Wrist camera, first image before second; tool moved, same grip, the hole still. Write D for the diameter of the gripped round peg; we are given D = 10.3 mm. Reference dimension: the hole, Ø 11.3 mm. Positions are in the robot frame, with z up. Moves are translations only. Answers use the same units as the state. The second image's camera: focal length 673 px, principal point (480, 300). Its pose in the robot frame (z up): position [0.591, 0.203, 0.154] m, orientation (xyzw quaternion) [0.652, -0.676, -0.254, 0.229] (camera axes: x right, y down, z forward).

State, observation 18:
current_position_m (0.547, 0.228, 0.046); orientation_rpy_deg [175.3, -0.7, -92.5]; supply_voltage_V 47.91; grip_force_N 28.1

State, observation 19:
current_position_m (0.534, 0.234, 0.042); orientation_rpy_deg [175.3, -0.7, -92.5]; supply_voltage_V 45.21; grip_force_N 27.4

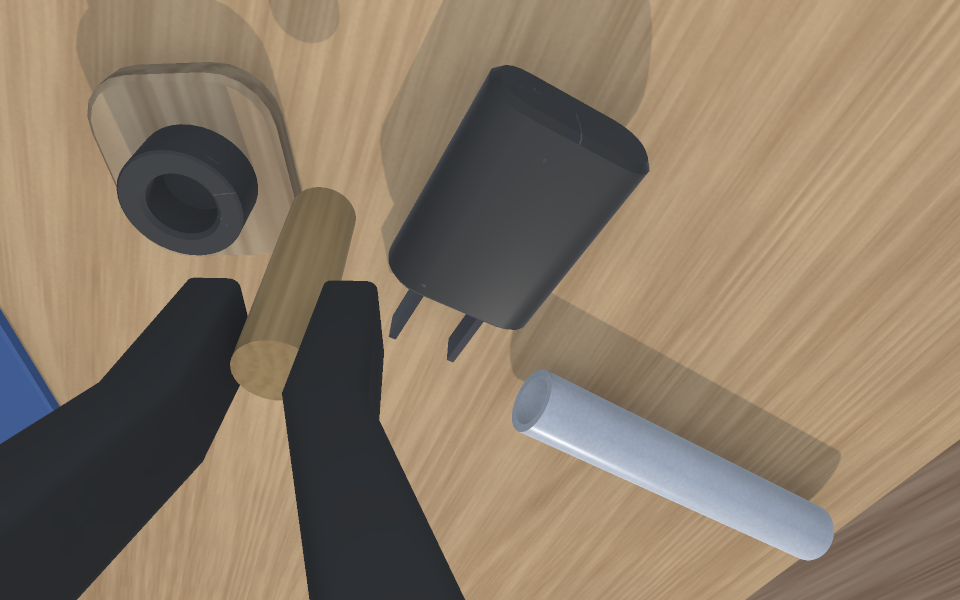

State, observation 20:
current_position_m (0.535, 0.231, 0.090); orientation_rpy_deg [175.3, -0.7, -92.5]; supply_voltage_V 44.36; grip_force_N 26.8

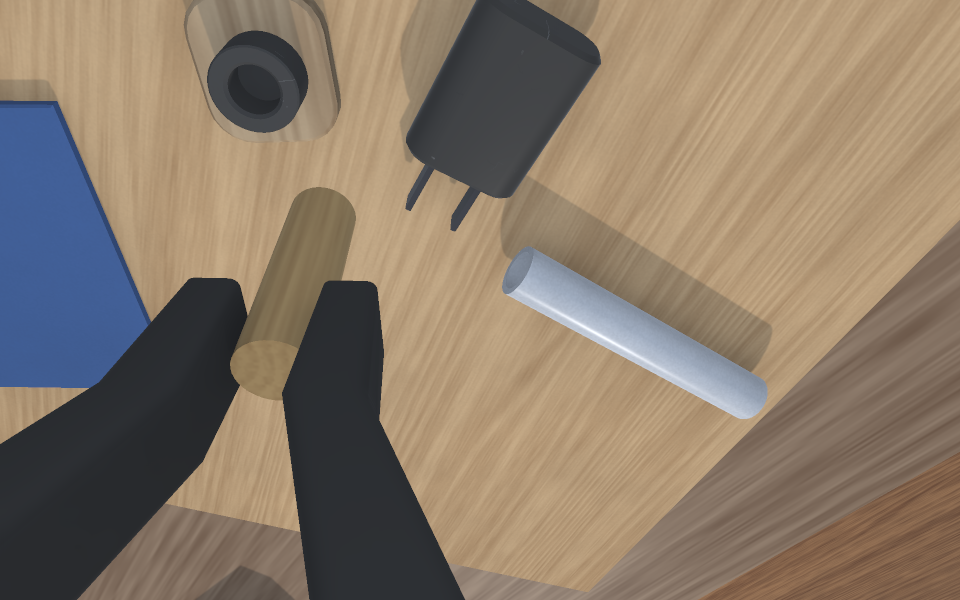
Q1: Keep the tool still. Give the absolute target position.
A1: (0.535, 0.231, 0.090)

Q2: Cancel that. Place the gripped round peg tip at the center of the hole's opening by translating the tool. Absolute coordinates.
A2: (0.536, 0.256, 0.042)
